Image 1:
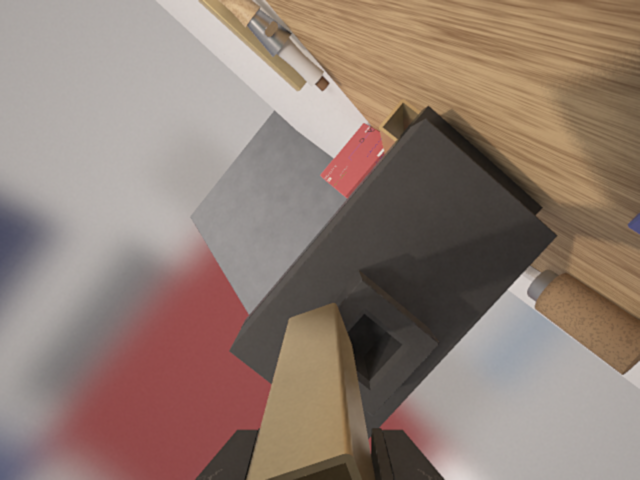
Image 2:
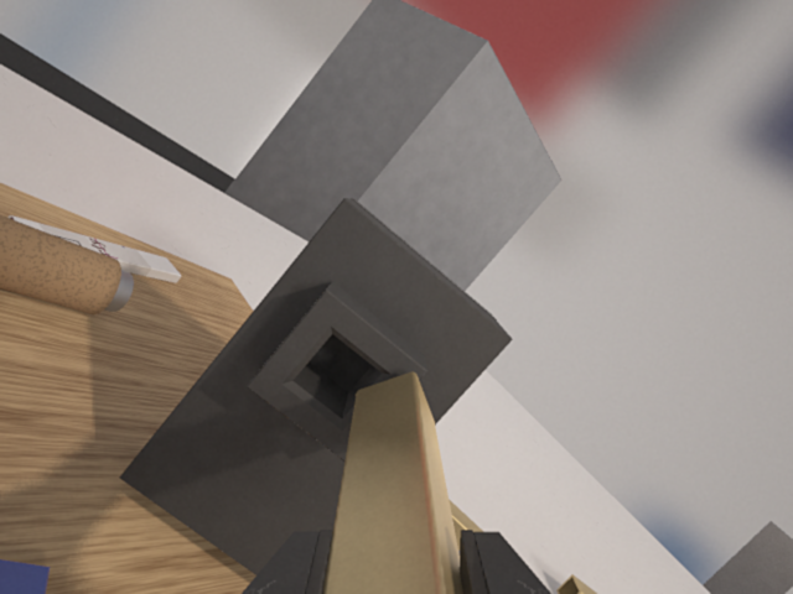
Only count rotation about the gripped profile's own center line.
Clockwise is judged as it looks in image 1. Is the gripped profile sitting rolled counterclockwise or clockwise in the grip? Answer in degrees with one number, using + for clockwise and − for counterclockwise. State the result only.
-20
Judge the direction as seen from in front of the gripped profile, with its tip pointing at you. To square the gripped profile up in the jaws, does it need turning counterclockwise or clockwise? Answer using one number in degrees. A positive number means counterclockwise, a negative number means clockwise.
20
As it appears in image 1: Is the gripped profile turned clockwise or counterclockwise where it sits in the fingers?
Counterclockwise
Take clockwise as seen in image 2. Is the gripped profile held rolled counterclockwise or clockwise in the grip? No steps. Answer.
Counterclockwise
